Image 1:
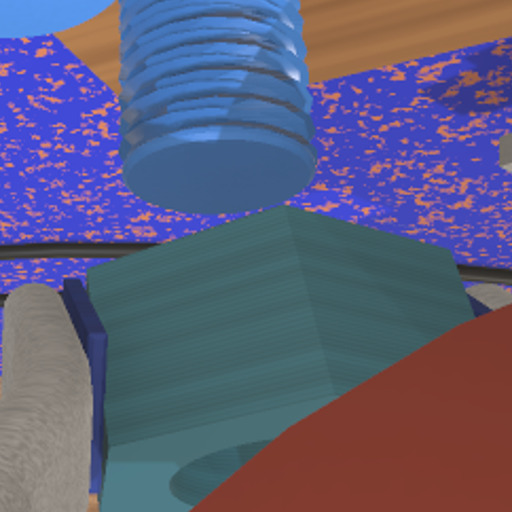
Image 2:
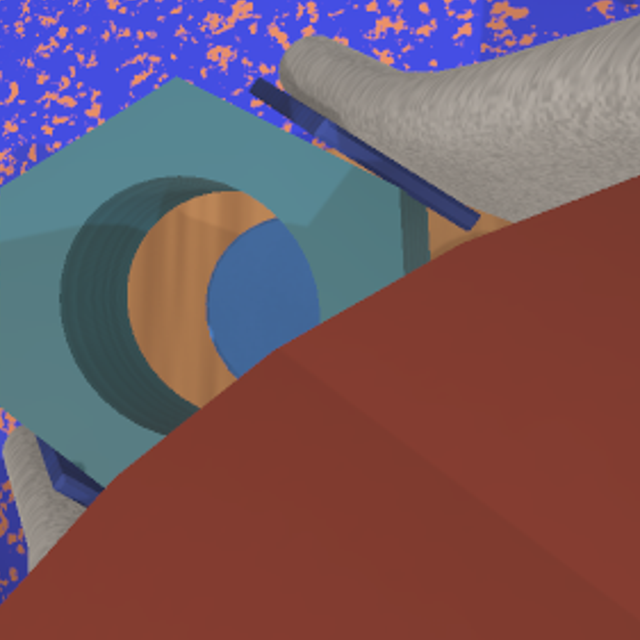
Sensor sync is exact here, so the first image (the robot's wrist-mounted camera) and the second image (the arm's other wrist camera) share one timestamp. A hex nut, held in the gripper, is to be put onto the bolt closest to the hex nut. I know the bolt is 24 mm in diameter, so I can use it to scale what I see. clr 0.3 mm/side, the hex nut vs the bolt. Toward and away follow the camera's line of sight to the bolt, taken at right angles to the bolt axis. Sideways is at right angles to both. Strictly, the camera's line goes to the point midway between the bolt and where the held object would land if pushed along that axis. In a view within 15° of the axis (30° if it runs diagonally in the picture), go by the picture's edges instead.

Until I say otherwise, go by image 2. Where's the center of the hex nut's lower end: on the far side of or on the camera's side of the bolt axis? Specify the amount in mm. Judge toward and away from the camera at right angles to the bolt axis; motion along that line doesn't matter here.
0.9 mm to the far side
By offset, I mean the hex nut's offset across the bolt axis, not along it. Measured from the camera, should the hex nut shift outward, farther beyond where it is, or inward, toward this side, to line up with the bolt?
Inward
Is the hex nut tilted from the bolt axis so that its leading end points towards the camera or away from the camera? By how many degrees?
8° away
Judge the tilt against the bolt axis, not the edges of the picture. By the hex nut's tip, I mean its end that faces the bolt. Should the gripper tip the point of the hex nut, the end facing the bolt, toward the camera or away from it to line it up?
Toward the camera
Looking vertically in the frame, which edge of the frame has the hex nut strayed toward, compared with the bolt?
The bottom edge
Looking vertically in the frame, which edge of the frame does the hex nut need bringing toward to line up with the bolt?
The top edge
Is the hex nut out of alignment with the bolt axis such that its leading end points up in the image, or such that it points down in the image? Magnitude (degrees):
7° up
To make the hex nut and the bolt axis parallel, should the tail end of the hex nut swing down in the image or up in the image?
Up
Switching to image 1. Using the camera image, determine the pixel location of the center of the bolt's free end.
[216, 179]
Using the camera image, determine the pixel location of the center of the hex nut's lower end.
[248, 304]
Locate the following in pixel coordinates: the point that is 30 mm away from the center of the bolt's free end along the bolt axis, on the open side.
[230, 423]
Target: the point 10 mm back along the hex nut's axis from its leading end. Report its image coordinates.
[267, 385]
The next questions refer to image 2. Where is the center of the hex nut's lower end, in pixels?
[236, 302]
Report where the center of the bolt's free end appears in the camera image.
[299, 307]
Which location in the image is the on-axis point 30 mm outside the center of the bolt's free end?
[209, 257]
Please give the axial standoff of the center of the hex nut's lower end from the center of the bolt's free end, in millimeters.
15.8
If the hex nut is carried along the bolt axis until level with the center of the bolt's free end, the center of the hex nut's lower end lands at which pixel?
[281, 325]
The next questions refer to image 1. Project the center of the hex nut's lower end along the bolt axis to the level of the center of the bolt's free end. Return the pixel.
[240, 182]
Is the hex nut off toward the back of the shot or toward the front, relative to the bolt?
Toward the back
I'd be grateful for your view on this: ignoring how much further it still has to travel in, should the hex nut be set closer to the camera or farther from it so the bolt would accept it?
closer
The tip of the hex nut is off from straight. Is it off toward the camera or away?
away
